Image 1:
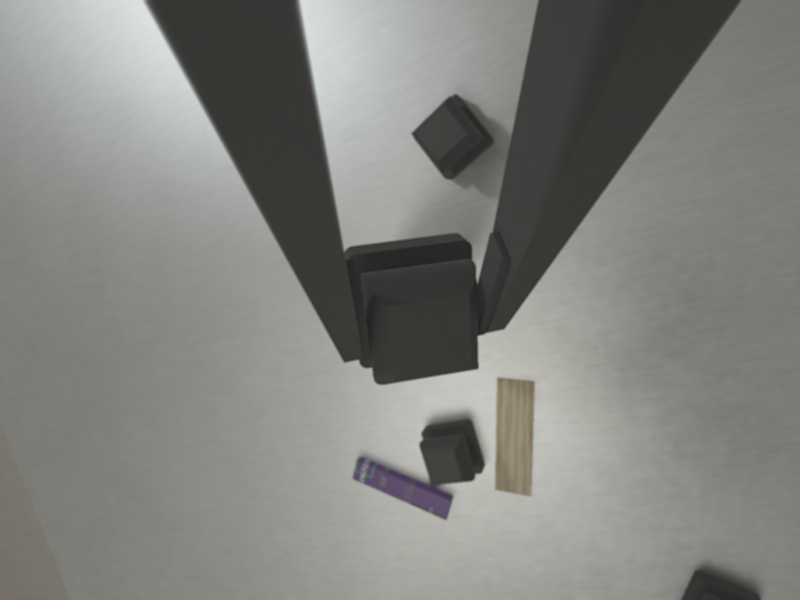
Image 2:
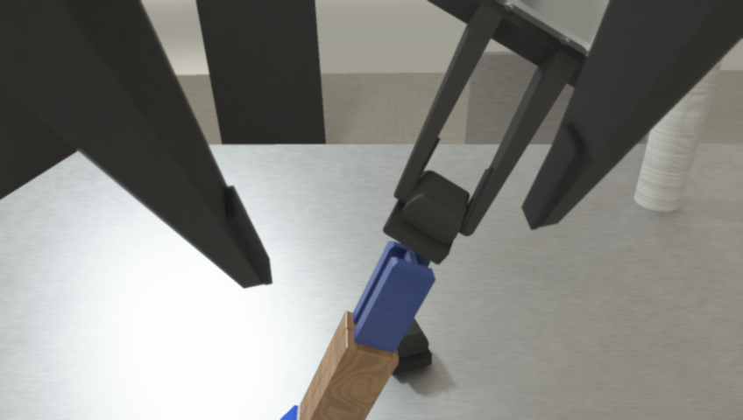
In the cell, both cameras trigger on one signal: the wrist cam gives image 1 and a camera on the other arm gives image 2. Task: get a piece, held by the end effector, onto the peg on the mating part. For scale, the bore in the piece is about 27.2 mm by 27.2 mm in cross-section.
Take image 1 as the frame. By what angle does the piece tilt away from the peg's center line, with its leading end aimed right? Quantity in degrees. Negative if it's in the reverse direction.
-9
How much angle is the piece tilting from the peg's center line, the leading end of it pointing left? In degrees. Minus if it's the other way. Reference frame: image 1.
9
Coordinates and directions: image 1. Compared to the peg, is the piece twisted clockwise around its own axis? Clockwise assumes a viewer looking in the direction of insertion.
yes
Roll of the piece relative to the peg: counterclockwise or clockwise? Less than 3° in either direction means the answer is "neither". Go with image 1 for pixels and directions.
clockwise
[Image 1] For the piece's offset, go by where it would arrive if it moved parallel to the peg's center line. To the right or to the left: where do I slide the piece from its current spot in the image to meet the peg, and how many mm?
To the right, 4 mm
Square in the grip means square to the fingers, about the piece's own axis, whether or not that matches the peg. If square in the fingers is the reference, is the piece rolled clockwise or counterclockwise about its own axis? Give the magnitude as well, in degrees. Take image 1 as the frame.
3° clockwise
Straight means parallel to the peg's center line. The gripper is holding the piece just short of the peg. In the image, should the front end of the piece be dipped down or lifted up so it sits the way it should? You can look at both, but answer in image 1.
down
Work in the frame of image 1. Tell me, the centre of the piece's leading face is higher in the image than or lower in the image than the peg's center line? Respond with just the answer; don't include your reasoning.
higher
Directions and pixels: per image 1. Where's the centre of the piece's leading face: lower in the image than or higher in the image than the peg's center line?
higher
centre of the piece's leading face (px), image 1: (408, 295)
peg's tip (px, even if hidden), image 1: (419, 303)
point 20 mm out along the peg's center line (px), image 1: (423, 306)
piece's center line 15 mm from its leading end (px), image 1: (418, 315)
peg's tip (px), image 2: (412, 256)
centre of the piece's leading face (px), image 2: (419, 227)
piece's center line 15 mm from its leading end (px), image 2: (432, 211)
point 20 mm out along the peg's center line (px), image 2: (428, 227)
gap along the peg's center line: 16 mm
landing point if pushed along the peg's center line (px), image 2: (407, 251)
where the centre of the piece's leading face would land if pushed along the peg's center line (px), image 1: (406, 294)
